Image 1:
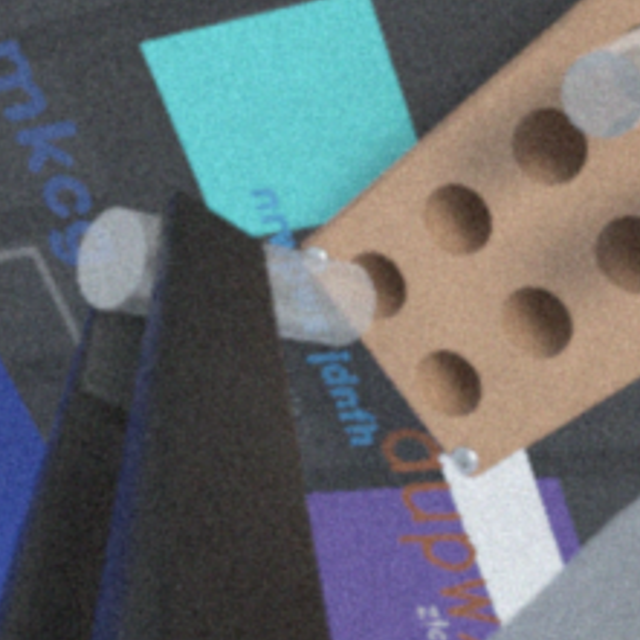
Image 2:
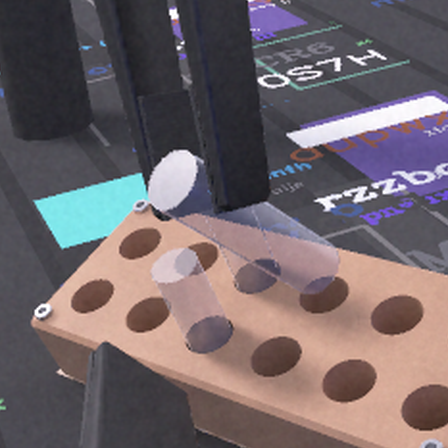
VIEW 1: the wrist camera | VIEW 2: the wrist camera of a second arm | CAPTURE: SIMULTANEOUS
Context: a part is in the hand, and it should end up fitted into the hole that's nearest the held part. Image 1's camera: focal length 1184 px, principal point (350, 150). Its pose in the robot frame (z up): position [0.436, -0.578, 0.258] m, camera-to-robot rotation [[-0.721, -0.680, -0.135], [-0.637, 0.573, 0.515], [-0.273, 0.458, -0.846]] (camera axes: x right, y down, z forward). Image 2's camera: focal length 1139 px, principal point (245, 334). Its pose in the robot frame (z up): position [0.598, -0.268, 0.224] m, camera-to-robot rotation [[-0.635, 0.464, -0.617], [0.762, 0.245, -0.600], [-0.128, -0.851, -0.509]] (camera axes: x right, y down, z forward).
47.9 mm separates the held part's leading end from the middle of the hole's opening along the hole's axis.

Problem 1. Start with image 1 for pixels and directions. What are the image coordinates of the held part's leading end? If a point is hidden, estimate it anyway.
(345, 304)
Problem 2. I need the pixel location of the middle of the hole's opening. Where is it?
(457, 220)
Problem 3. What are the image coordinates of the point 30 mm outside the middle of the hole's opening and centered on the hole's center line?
(397, 260)
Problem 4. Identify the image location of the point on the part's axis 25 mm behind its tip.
(258, 287)
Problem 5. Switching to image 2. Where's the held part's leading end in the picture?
(317, 269)
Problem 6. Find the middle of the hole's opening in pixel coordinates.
(349, 380)
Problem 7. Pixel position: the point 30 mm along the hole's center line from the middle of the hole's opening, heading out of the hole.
(322, 313)
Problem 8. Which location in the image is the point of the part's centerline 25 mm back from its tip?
(260, 234)
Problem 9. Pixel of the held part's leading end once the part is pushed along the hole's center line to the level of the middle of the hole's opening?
(361, 381)
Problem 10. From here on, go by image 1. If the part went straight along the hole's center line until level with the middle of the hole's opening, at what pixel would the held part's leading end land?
(448, 233)
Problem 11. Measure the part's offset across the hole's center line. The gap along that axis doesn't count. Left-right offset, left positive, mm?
2.1 mm
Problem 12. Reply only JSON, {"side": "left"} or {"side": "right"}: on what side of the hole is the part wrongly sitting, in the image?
{"side": "left"}
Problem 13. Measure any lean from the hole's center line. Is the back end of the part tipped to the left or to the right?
left
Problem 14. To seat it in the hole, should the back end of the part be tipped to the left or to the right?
right
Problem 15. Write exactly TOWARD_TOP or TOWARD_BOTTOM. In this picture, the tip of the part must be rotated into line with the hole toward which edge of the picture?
TOWARD_TOP
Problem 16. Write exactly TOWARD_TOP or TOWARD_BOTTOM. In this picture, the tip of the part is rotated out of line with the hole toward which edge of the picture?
TOWARD_BOTTOM
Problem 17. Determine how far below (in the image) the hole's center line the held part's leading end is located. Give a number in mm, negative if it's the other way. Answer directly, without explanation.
+3.4
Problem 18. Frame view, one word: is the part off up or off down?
down
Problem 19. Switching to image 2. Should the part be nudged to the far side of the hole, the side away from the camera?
Yes
